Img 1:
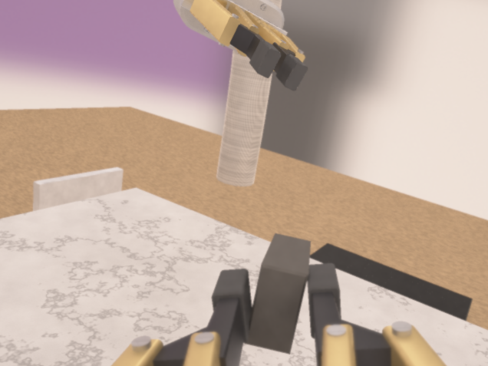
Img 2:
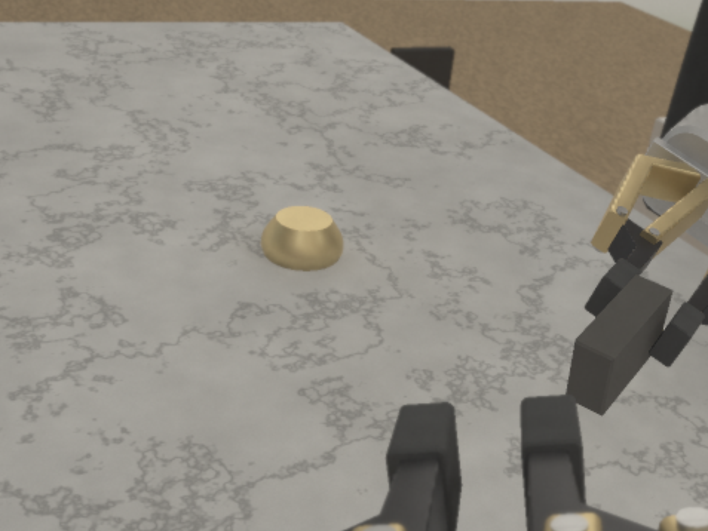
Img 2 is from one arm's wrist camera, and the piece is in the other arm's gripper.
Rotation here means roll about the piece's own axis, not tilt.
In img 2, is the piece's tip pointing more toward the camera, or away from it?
toward
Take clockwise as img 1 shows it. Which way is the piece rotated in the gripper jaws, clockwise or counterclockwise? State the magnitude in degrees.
clockwise, 16 deg
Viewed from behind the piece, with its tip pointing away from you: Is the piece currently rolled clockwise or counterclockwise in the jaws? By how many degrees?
clockwise, 16 deg
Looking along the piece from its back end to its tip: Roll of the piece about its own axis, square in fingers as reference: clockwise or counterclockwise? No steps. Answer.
clockwise
